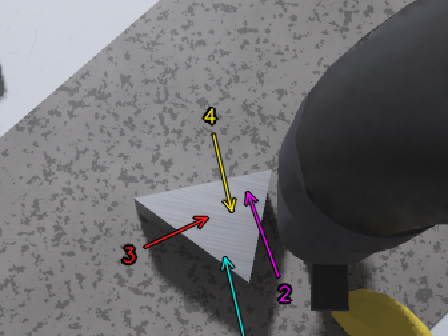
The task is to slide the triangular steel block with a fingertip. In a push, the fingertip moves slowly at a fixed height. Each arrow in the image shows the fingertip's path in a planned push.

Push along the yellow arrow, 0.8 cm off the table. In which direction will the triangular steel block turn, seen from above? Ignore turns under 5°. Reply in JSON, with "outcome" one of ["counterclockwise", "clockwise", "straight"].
{"outcome": "clockwise"}
